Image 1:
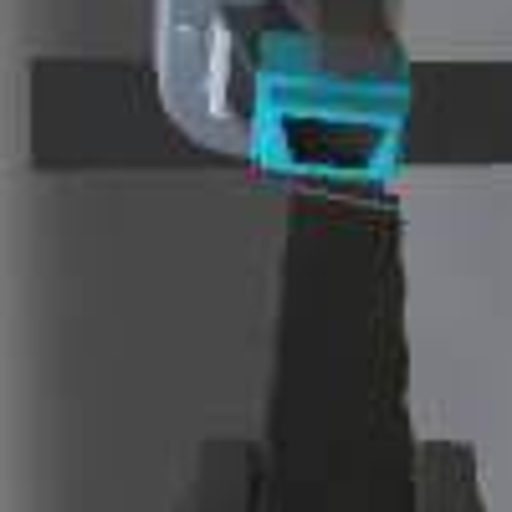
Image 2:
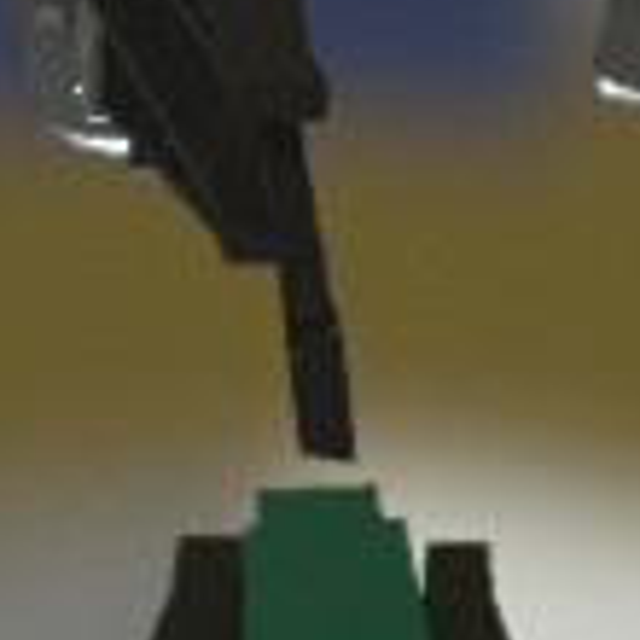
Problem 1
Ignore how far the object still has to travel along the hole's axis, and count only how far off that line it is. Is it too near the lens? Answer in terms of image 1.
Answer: Yes
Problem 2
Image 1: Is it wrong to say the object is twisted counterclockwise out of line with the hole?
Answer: Yes
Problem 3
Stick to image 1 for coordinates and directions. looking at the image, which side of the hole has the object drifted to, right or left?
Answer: right
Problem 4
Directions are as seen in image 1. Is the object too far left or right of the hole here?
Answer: right
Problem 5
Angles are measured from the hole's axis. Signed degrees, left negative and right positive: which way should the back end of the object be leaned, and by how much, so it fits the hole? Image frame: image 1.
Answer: +2°
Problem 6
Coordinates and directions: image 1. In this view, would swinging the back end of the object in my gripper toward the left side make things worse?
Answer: Yes
